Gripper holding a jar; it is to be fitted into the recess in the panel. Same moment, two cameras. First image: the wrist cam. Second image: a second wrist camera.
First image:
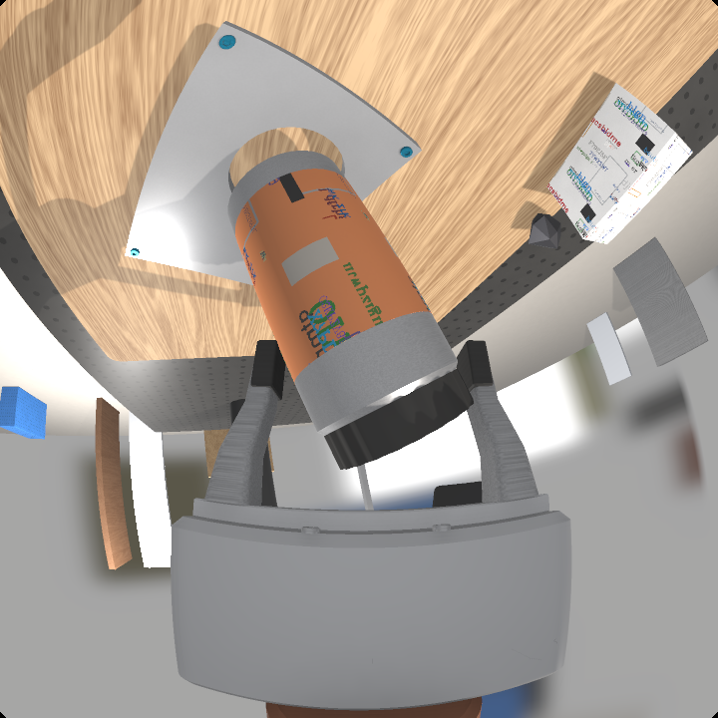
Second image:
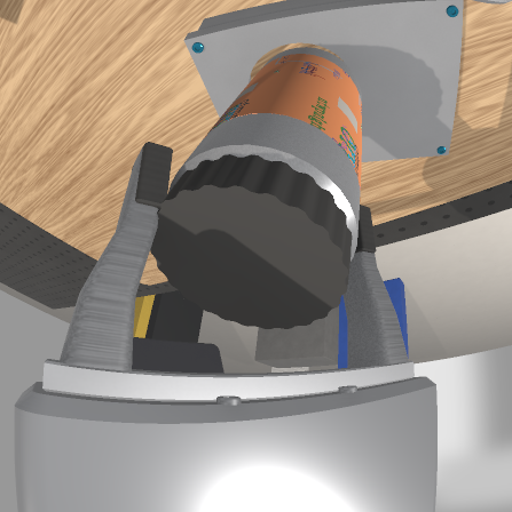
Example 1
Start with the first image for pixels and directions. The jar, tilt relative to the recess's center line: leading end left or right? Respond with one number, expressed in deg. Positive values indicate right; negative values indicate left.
-16
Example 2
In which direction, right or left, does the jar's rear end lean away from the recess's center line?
right
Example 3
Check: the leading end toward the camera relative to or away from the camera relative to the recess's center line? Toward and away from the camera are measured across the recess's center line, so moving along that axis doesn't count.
away
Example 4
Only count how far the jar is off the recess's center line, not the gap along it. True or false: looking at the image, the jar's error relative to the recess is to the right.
False
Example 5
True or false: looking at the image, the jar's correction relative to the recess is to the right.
True
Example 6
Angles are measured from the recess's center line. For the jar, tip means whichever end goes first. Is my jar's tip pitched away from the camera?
No.
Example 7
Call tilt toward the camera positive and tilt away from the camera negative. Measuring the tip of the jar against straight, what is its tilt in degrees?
+6°
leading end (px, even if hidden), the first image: (284, 196)
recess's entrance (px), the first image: (286, 177)
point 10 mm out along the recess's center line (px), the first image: (287, 190)
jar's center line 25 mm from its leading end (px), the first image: (305, 235)
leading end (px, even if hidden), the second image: (307, 98)
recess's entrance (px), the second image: (301, 88)
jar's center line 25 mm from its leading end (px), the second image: (300, 119)
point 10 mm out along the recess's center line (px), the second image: (301, 100)
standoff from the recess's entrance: 10 mm
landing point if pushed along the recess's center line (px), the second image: (307, 86)
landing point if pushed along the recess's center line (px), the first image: (284, 183)
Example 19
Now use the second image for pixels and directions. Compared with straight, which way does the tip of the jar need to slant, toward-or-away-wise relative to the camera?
Toward the camera
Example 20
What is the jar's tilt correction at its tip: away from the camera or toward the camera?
The tip needs 16° toward the camera.
